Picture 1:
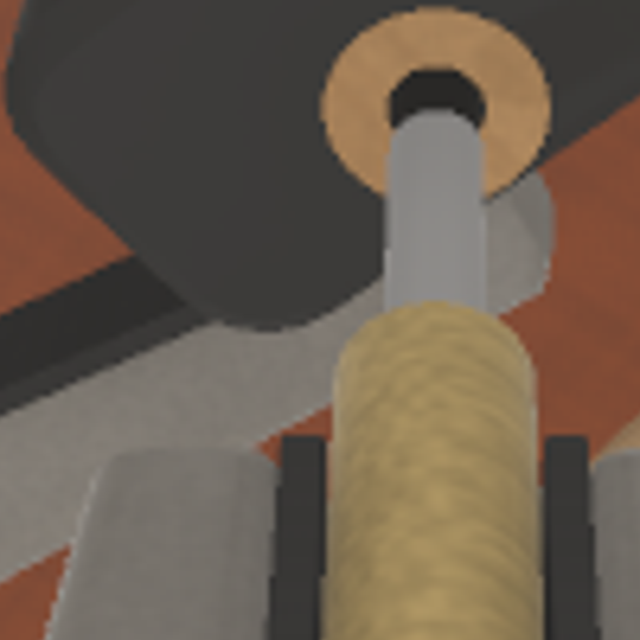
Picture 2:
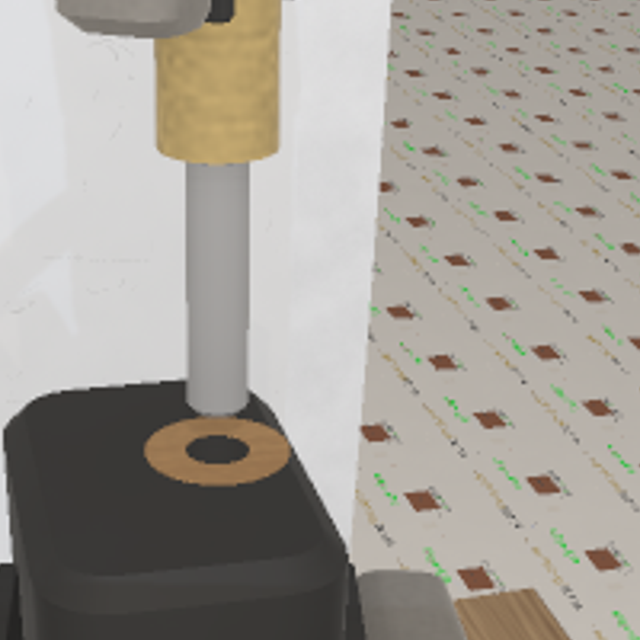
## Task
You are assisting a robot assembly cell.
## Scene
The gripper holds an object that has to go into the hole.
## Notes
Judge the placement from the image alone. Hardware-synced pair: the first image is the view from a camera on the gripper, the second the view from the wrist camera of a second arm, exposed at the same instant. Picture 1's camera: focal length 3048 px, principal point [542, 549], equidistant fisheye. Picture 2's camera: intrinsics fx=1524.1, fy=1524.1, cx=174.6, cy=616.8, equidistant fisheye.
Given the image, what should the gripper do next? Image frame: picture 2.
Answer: It's lined up and straight, so slide it straight in.
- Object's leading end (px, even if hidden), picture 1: [436, 144]
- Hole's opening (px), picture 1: [436, 109]
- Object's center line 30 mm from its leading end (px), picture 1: [433, 584]
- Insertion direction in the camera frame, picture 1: [-0.03, -0.61, 0.79]
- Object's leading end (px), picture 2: [217, 408]
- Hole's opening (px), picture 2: [217, 450]
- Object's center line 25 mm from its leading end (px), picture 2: [217, 35]
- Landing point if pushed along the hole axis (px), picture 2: [217, 450]
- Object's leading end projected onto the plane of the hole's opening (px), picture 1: [436, 109]
